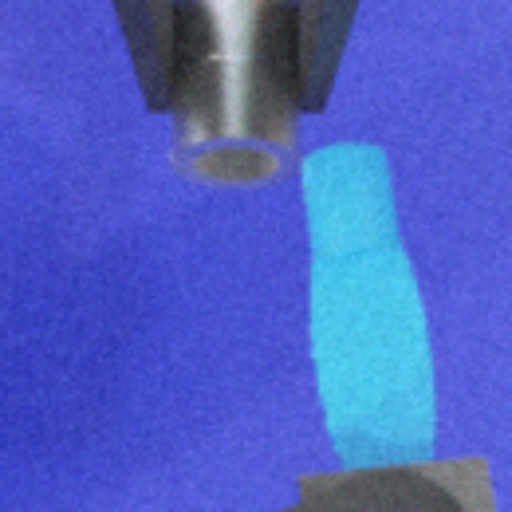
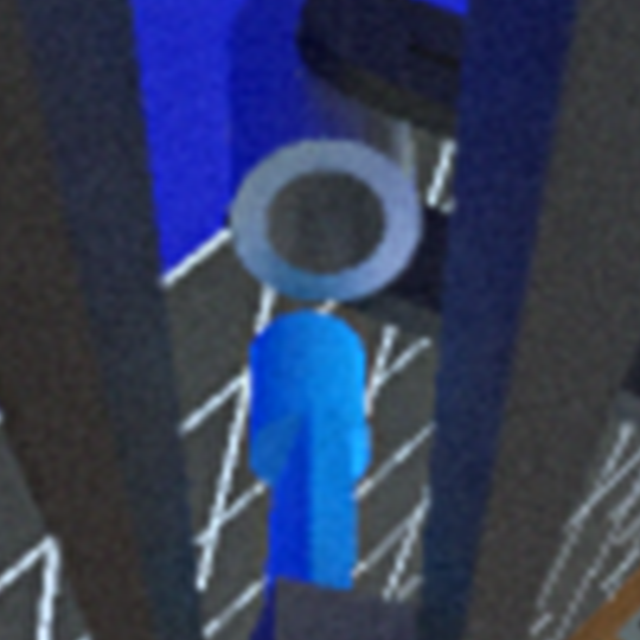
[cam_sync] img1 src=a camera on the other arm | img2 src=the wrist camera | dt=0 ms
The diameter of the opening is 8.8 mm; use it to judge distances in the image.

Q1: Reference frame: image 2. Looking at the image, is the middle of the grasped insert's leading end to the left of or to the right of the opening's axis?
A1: left
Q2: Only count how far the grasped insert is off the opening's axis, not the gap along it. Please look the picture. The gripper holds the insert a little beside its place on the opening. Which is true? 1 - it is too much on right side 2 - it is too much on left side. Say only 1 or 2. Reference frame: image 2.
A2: 2
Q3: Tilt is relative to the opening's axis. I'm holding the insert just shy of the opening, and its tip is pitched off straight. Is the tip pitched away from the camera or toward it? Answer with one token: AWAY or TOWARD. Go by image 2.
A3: TOWARD
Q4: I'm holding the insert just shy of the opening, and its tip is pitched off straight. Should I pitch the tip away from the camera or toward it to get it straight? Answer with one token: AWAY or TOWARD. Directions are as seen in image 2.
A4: AWAY
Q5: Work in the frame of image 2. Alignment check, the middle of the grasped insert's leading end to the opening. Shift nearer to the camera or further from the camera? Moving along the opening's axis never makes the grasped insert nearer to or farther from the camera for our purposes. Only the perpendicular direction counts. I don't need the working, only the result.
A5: nearer
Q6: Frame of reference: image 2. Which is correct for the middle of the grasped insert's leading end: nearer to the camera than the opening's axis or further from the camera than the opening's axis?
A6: further
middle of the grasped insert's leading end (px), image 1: x=343, y=160
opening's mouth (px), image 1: x=236, y=164
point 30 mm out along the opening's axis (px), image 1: x=236, y=466
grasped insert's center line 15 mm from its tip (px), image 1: x=364, y=304
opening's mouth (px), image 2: x=325, y=223
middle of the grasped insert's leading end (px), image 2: x=306, y=352
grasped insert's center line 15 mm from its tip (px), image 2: x=309, y=496
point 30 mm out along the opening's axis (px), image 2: x=346, y=497
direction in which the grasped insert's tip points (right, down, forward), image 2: [-0.03, -0.80, 0.60]
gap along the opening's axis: 0.0005 m
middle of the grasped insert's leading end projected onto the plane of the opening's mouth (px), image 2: x=306, y=348
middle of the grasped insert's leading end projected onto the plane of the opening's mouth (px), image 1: x=343, y=155
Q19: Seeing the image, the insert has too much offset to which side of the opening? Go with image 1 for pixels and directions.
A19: The right
